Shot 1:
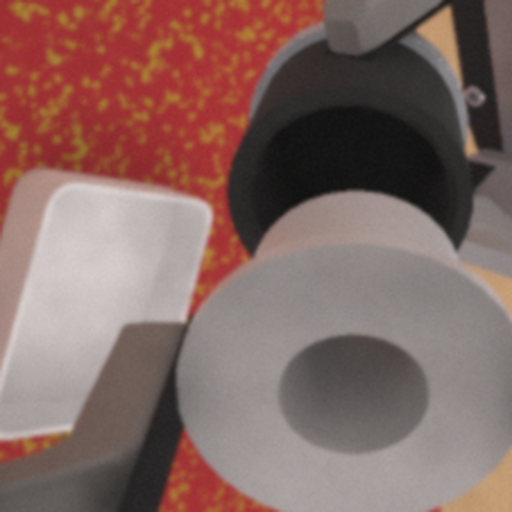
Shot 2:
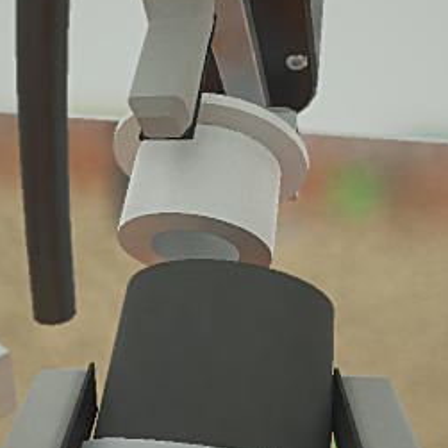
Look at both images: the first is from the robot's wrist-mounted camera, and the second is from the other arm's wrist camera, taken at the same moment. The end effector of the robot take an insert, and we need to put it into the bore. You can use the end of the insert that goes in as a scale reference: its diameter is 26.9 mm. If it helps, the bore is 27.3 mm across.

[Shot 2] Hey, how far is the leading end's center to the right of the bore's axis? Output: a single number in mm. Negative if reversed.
-7.1

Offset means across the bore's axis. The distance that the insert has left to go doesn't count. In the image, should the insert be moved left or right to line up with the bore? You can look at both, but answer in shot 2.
Right

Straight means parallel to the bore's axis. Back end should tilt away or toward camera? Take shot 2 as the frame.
away

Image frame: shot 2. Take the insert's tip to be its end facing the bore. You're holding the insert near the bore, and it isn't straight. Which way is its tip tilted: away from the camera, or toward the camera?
away

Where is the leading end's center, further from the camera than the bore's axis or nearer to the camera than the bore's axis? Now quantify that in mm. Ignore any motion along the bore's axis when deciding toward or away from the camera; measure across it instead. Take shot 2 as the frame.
0.5 mm further
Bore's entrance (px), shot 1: [349, 202]
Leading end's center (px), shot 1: [356, 285]
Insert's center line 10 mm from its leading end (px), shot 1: [354, 335]
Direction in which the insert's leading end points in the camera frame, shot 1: [0.00, -0.37, 0.93]
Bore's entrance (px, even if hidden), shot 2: [229, 305]
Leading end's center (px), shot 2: [194, 250]
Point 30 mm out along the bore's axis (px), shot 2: [247, 157]
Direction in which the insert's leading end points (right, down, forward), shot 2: [-0.14, 0.86, -0.48]
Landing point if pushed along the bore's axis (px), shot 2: [186, 300]
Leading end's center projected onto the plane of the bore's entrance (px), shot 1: [359, 246]

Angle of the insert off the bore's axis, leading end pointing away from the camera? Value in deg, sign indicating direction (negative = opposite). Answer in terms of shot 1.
1

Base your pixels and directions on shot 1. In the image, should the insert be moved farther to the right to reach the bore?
No

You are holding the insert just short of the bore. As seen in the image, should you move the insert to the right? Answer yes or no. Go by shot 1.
No
